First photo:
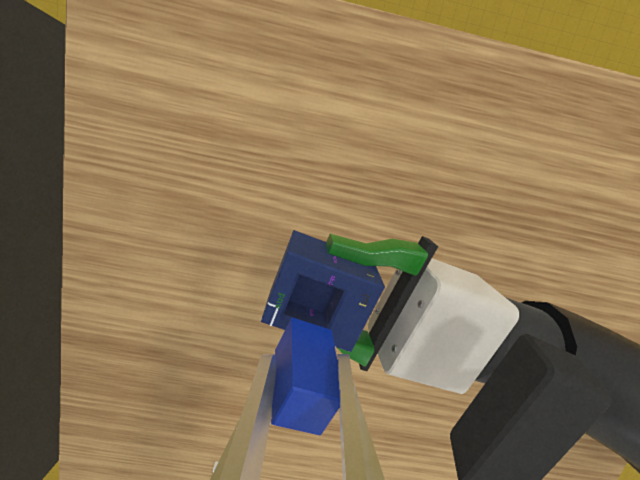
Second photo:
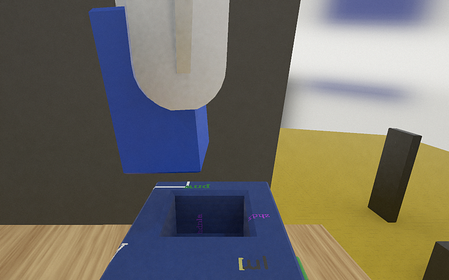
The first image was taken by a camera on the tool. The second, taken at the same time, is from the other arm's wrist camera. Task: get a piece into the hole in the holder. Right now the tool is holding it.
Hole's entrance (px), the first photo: (313, 304)
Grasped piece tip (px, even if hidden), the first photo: (303, 338)
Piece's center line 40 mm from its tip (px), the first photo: (307, 408)
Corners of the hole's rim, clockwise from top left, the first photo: (299, 276), (344, 292), (326, 330), (283, 315)
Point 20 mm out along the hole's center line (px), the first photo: (312, 324)
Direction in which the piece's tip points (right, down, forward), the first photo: [-0.08, -0.42, 0.90]
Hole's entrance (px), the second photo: (207, 209)
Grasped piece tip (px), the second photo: (171, 157)
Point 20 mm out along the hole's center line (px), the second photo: (205, 151)
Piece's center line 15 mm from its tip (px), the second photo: (164, 111)
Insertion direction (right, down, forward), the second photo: [0.00, 0.97, 0.26]
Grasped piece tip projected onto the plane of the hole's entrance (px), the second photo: (174, 208)
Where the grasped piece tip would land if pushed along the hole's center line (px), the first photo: (304, 319)
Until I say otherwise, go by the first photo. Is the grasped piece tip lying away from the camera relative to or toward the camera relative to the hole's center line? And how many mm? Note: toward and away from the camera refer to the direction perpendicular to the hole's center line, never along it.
Away, 10.2 mm
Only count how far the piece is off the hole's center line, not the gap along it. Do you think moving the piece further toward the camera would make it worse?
No
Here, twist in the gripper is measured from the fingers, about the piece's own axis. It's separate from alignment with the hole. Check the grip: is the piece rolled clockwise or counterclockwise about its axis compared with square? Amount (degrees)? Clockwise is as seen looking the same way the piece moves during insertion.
Clockwise, 26 degrees
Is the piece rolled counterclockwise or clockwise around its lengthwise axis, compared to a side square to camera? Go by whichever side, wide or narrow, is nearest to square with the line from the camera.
Clockwise
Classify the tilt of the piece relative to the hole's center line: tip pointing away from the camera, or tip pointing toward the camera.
Toward
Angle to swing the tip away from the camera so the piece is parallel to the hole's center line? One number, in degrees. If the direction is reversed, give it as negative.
5
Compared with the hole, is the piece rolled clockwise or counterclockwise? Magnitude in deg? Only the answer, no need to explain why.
Clockwise, 3 degrees
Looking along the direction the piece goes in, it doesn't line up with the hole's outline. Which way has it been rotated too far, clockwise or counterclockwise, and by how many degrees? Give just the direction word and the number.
clockwise 3
